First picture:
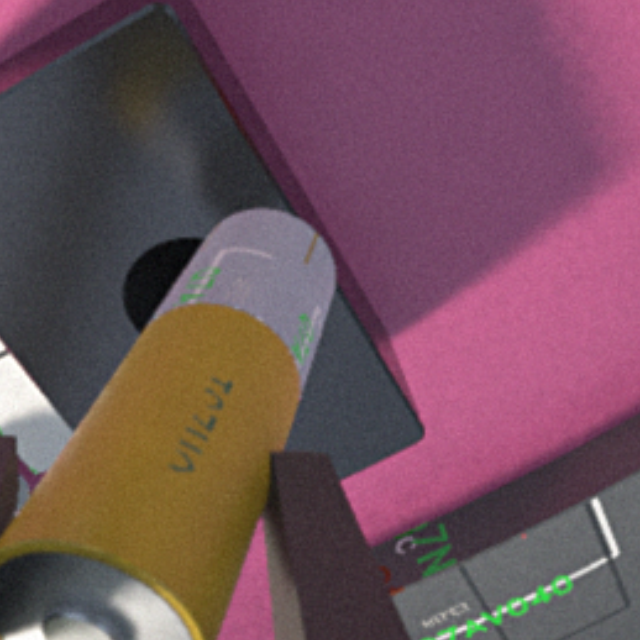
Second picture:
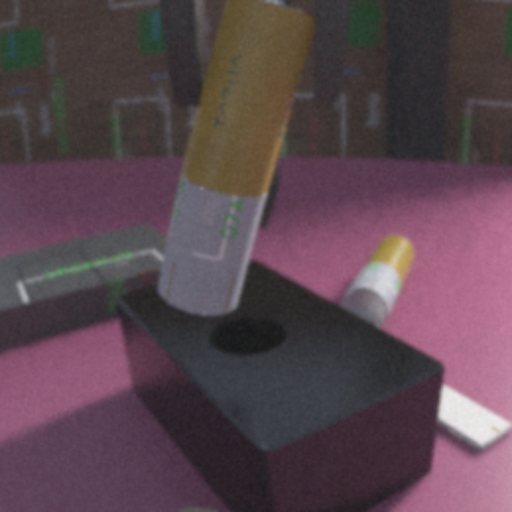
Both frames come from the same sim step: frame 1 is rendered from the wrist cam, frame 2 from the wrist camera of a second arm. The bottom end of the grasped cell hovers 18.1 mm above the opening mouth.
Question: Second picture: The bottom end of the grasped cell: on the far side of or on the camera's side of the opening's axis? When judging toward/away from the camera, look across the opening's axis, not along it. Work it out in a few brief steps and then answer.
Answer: The second picture: tip at (197, 295), opening at (247, 335)
The first picture: tip at (267, 272), opening at (188, 296)
Let g be the gap along the axis, d the offset away from the second picture's camera, and s the offset to the right in the second picture
s ≈ -11.4 mm
In the second picture it looks 9.7 mm out along the axis: 0.88 g + 0.47 d + 0.02 s = 9.7
In the first picture it looks -3.0 mm out along the axis: 0.48 g + 0.87 d + 0.06 s = -3.0
Solving: g = 18.0 mm, d = -12.6 mm
Answer: Camera's side

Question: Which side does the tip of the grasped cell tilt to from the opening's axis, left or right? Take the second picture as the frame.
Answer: Left

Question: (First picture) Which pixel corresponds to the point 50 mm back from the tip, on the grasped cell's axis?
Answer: (148, 512)

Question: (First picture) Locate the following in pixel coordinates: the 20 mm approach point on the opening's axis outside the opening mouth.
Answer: (189, 366)

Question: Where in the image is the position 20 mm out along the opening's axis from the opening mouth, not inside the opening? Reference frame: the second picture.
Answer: (243, 263)

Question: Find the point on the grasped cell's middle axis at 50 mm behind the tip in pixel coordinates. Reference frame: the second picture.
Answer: (253, 76)

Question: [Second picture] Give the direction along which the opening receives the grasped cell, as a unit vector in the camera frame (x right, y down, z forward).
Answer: [-0.01, 0.91, 0.42]

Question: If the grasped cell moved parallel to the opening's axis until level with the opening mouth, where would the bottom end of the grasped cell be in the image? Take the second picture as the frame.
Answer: (204, 364)

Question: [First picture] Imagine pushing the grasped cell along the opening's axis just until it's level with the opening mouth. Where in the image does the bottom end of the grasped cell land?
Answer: (256, 216)

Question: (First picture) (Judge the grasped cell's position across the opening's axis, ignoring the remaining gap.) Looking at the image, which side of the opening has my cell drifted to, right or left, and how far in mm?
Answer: Right, 11.6 mm

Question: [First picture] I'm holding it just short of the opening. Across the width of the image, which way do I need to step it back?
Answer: To the left.

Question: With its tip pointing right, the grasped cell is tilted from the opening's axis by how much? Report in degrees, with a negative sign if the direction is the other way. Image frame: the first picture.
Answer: +16

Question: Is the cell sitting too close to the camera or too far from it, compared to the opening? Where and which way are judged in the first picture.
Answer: Too close
